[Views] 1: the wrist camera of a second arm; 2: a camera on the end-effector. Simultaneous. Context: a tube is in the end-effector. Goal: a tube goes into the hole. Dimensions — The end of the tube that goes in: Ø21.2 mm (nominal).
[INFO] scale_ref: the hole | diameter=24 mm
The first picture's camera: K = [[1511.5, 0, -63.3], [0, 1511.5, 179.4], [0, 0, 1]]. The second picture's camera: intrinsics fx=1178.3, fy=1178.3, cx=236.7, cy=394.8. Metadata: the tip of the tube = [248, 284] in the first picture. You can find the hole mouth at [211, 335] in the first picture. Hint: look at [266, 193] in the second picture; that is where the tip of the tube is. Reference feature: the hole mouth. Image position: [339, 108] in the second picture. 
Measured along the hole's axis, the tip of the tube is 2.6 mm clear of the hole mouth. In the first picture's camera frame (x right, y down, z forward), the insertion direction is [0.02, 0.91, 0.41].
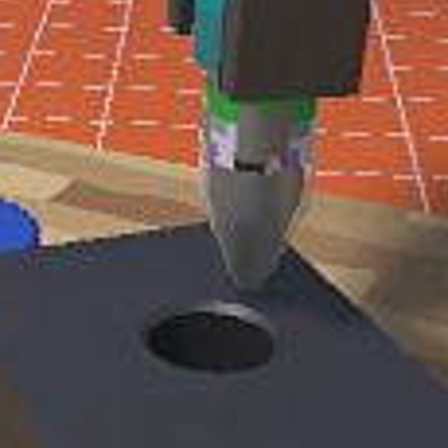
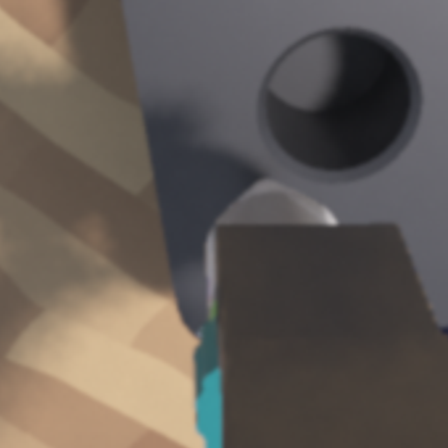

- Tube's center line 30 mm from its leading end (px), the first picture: [257, 145]
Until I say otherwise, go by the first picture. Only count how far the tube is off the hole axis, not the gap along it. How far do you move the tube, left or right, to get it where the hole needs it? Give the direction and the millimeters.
6.4 mm left
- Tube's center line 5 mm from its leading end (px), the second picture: [268, 208]
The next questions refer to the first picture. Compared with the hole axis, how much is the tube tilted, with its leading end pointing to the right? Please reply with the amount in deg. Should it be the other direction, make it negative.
0.0
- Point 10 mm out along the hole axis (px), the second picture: [347, 135]
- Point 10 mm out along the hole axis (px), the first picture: [213, 289]
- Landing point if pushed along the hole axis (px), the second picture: [265, 186]
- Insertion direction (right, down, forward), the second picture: [-0.05, -0.61, 0.79]
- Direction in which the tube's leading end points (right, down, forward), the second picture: [-0.05, -0.61, 0.79]
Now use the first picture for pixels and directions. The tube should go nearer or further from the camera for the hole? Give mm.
Nearer, 17.0 mm.
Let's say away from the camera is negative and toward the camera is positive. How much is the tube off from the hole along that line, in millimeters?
-17.0 mm
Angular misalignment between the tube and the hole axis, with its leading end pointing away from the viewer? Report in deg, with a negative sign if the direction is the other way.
0.0
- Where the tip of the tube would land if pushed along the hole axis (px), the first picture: [247, 295]
